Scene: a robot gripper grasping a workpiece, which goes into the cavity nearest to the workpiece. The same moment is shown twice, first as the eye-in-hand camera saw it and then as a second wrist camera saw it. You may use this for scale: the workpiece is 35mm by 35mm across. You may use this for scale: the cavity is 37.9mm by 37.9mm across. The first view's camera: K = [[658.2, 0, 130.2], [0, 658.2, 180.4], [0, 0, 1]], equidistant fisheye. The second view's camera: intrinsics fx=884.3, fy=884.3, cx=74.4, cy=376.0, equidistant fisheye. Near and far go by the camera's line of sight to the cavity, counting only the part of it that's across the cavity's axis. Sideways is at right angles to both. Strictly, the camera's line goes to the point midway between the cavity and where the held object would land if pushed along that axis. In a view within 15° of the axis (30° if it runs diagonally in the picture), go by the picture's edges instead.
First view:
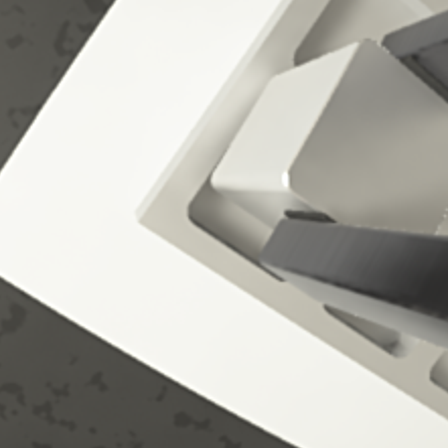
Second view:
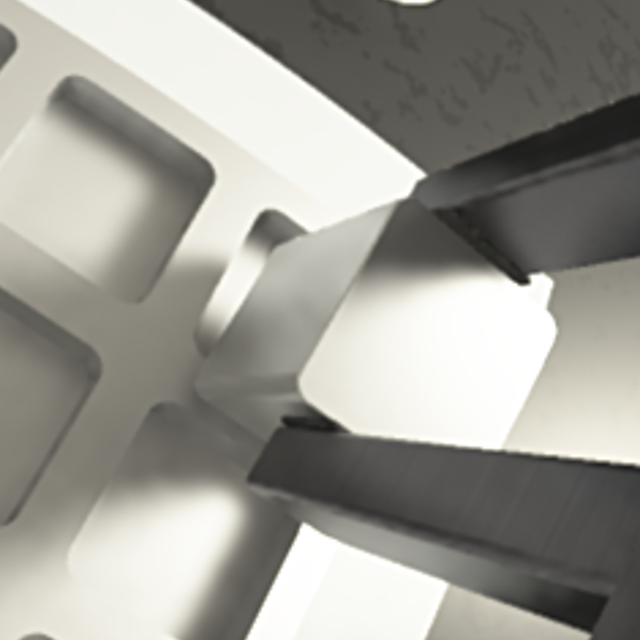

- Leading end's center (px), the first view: (295, 164)
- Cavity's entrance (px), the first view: (277, 196)
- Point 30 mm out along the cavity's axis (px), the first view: (314, 225)
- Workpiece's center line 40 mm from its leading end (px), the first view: (373, 158)
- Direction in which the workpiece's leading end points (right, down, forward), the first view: [-0.17, 0.01, 0.99]
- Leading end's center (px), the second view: (306, 362)
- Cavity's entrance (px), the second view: (303, 321)
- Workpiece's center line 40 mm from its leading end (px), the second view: (413, 356)
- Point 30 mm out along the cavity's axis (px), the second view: (385, 275)
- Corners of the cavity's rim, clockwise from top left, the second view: (265, 199), (403, 302), (339, 450), (185, 345)
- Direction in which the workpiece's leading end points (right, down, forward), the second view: [-0.17, 0.01, 0.99]
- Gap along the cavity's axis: 0.45 cm
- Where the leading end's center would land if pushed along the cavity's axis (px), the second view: (295, 367)
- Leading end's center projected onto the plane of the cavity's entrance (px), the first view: (290, 161)
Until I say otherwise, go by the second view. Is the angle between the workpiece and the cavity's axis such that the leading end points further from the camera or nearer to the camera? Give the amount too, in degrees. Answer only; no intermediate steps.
Further, 10°
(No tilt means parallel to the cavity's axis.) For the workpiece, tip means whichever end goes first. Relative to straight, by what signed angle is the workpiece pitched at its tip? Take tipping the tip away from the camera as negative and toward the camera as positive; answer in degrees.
-10°
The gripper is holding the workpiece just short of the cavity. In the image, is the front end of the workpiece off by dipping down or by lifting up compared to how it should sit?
up
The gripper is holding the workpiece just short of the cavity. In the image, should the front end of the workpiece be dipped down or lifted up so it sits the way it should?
down
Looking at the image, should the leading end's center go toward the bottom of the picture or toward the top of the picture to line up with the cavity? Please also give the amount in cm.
Up, 0.74 cm
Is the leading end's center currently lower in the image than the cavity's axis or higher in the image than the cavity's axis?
Lower
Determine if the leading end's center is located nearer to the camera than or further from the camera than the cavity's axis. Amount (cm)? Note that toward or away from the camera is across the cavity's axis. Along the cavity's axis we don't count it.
Nearer, 0.65 cm
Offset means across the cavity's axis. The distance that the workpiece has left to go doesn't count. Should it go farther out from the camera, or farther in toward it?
Farther out from the camera, 6.5 mm.
